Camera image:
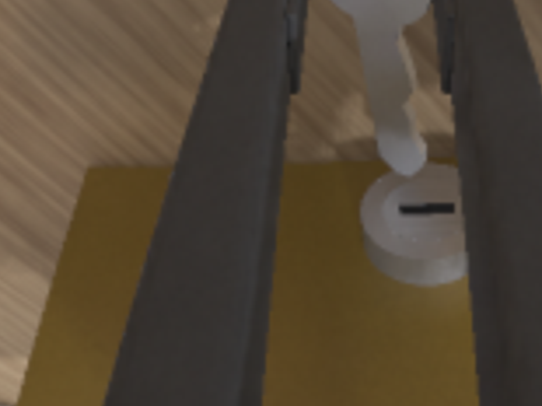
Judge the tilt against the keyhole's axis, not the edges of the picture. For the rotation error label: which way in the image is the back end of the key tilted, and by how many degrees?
Left, 5°
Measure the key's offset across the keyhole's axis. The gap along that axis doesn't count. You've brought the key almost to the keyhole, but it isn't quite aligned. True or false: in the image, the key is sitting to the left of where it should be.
True
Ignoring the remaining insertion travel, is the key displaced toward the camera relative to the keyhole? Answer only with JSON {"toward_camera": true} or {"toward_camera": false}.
{"toward_camera": false}
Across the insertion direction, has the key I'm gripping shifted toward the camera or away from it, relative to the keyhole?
It has shifted away from the camera.
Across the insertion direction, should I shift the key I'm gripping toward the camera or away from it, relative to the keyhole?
I should shift it toward the camera.
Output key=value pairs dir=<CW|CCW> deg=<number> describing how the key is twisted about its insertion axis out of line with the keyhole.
dir=CW deg=30
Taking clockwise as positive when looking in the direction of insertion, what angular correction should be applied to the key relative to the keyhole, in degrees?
-30°
